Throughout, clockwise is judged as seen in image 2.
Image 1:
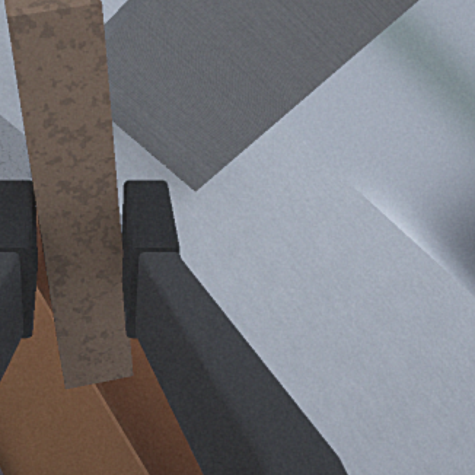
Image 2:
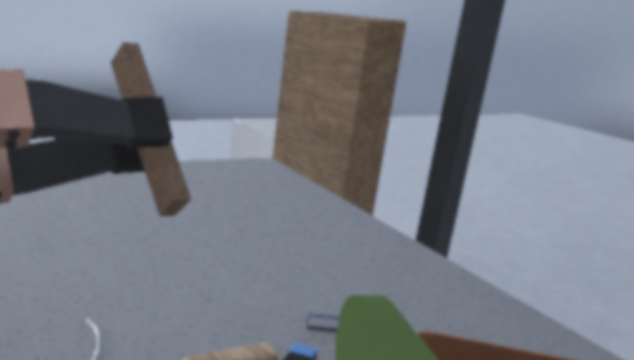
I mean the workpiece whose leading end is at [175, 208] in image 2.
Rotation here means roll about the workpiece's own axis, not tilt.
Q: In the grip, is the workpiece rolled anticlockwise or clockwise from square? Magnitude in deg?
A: clockwise, 9.3 degrees
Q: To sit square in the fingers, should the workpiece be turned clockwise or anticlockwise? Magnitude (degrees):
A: anticlockwise, 9.3 degrees
